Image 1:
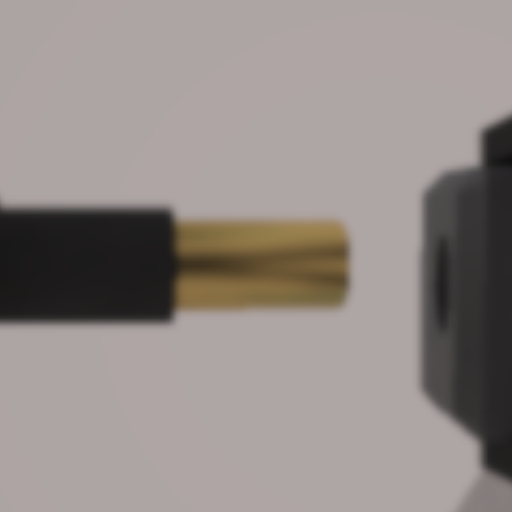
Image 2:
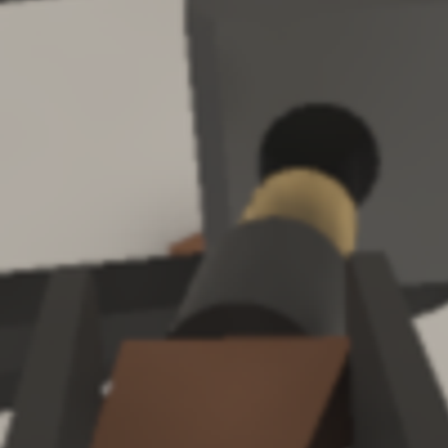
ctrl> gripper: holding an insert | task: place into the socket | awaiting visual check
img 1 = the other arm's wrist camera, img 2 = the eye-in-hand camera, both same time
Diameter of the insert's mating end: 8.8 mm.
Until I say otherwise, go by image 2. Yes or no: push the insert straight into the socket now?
No. Swing the insert's back end 8 degrees to the right, pivoting on its leading end. Shift the insert 2.1 mm to the right and 1.8 mm toward the viewer. Then slide it straight in.
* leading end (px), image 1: [340, 264]
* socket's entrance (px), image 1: [442, 284]
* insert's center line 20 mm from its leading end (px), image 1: [136, 265]
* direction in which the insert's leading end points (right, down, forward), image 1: [0.96, -0.01, 0.27]
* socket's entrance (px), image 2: [318, 163]
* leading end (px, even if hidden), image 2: [301, 224]
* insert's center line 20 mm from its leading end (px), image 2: [270, 306]
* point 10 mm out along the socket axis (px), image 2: [324, 196]
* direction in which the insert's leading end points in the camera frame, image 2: [0.11, -0.36, 0.93]
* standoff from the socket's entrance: 10.4 mm
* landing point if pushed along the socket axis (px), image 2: [296, 188]
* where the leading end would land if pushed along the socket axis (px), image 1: [445, 265]
